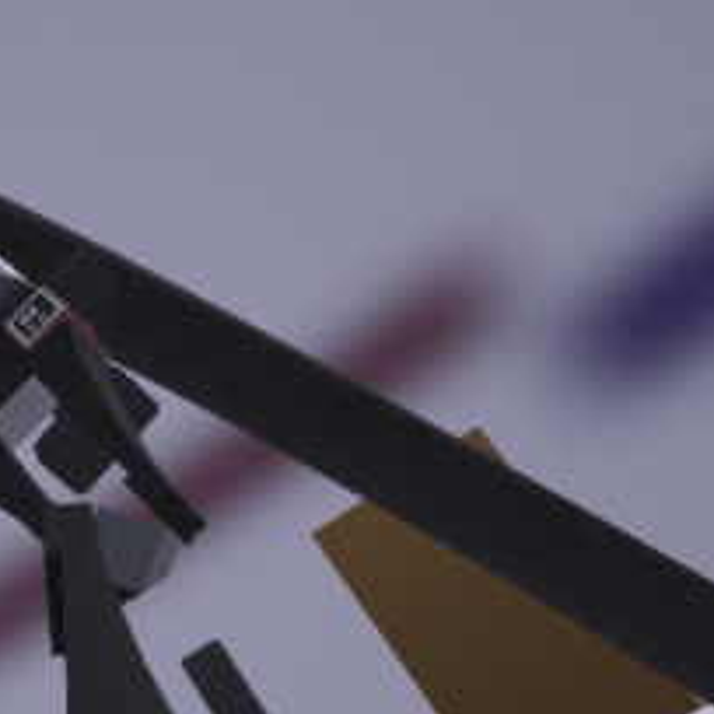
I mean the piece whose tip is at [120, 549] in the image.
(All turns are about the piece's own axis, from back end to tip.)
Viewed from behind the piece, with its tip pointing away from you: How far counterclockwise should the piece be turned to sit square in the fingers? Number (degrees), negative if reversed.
26
